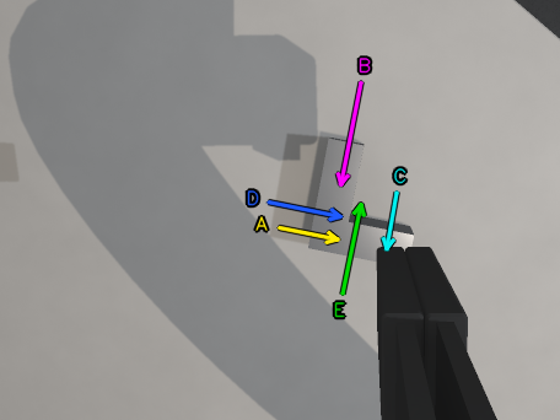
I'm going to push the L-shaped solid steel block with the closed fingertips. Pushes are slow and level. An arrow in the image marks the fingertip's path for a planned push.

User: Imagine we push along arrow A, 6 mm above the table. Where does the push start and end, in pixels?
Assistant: From (279, 227) to (337, 239)

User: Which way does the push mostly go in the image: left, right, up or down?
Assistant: right

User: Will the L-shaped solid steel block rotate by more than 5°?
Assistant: Yes
